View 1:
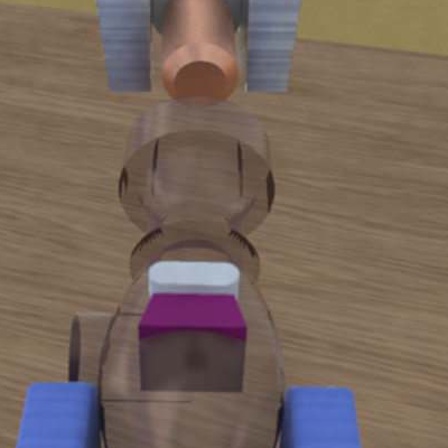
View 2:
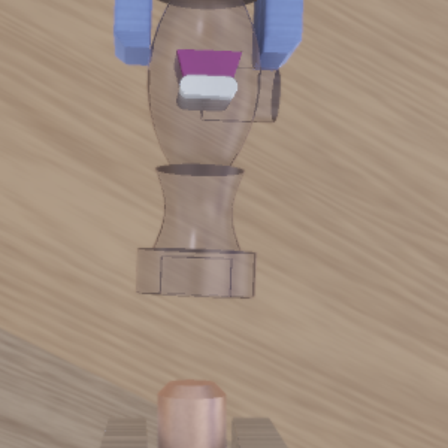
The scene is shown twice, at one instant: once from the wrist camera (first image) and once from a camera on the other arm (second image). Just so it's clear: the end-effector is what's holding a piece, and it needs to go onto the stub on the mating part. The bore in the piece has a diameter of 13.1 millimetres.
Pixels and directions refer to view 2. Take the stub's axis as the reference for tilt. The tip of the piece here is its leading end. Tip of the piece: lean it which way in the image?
Right
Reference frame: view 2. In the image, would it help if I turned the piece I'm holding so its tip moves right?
Yes
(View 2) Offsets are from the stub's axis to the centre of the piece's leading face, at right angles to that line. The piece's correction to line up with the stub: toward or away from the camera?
Toward
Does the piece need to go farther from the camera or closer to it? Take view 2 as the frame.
Closer to the camera, by 2.5 mm.
